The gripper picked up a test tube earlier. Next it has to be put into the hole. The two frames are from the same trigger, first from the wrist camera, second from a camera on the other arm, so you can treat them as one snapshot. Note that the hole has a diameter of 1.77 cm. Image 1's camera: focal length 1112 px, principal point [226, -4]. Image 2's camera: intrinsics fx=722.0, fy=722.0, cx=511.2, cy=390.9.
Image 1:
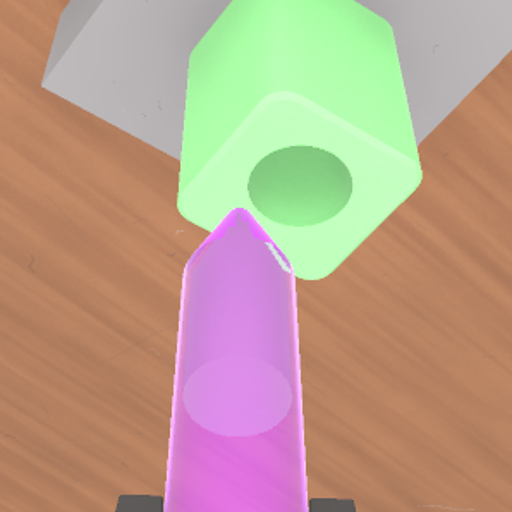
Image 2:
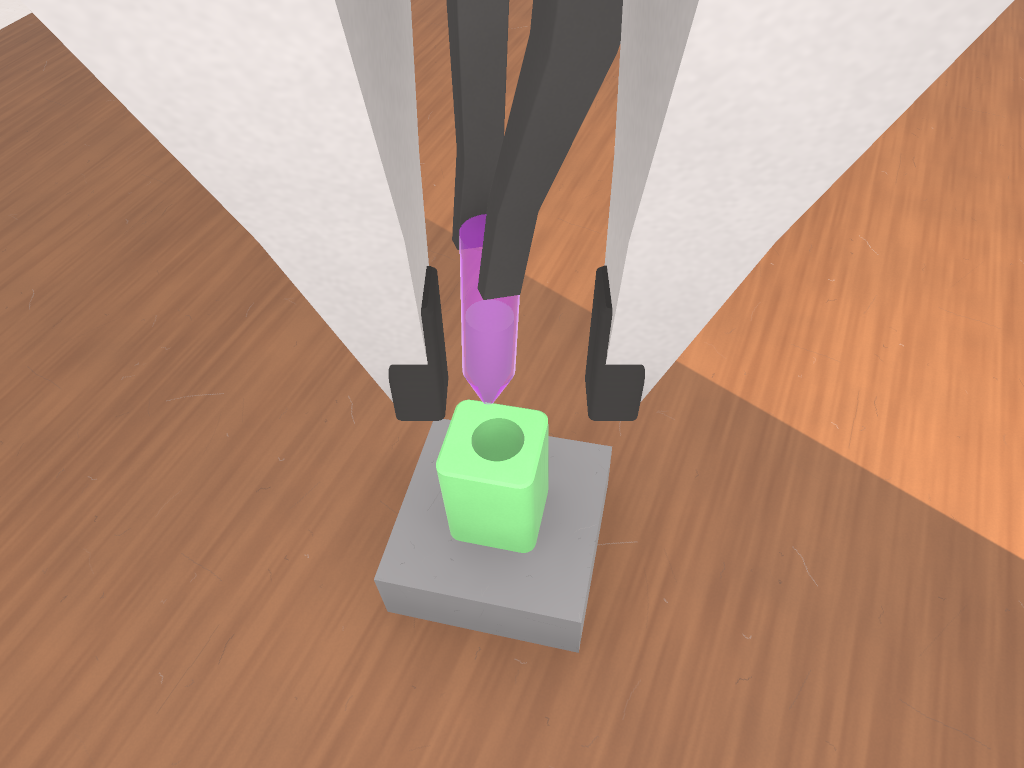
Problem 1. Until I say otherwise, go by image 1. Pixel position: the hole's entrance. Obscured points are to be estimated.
[300, 187]

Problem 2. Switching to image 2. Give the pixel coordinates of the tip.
[488, 399]

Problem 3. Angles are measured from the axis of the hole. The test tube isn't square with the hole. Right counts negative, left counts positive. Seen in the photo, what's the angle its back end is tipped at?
-5°

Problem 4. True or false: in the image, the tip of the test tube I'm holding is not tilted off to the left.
False

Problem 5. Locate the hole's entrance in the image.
[497, 439]

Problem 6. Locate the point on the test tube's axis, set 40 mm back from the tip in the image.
[489, 310]

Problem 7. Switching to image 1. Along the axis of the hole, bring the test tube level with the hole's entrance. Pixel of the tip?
[240, 182]

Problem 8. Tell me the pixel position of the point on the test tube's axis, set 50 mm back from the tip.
[236, 474]

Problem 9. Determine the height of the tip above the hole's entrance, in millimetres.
9 mm

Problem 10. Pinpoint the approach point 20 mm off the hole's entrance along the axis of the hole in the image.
[305, 273]

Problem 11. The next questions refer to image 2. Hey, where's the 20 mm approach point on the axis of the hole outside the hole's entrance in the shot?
[494, 401]

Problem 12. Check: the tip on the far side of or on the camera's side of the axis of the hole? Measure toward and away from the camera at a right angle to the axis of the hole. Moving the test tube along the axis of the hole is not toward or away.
far side

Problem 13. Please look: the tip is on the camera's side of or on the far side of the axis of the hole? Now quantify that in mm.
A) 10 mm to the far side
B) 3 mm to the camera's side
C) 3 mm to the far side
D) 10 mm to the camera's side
A

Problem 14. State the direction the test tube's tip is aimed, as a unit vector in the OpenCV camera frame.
[-0.04, 0.66, 0.75]

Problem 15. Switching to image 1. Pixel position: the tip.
[239, 218]

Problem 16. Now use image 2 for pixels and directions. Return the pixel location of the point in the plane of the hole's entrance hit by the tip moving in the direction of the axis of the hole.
[489, 416]

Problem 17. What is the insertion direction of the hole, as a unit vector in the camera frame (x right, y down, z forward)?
[0.04, 0.63, 0.77]

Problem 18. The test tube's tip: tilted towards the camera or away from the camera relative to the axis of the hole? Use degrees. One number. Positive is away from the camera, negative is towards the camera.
-1
